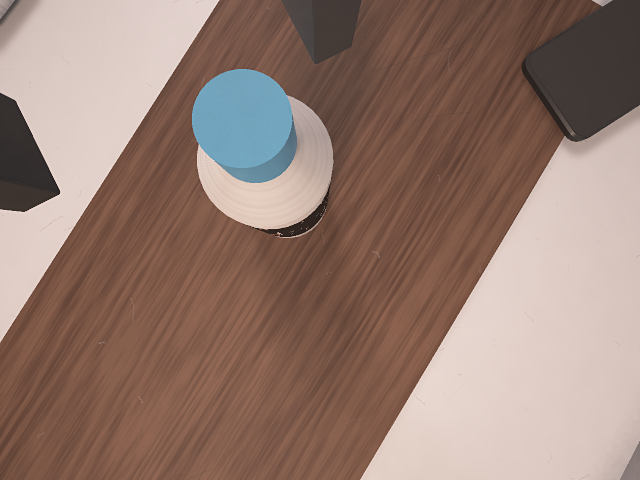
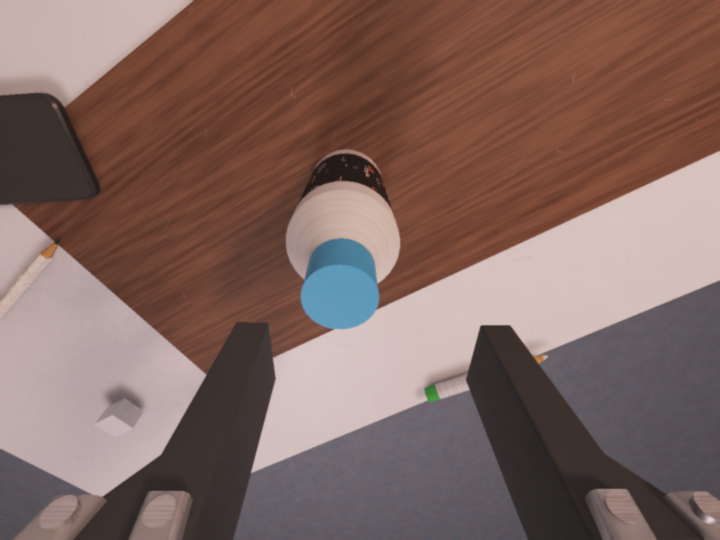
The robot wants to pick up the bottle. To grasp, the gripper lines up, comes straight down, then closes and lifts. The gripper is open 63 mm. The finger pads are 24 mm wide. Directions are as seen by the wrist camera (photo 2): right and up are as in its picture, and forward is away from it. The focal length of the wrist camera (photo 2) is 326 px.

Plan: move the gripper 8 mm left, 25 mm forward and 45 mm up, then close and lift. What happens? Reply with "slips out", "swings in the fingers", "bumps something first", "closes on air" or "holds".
slips out

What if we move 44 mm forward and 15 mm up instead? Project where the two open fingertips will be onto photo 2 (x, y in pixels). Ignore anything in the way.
[298, 295] and [438, 297]

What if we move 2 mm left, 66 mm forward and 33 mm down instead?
[302, 383] and [424, 384]

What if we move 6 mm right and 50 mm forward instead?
[314, 325] and [448, 326]

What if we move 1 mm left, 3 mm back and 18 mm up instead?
[264, 296] and [471, 299]

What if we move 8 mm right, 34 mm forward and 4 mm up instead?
[313, 323] and [463, 325]

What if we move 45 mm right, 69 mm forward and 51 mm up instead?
[394, 222] and [512, 225]

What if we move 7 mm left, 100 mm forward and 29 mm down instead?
[304, 358] and [405, 359]
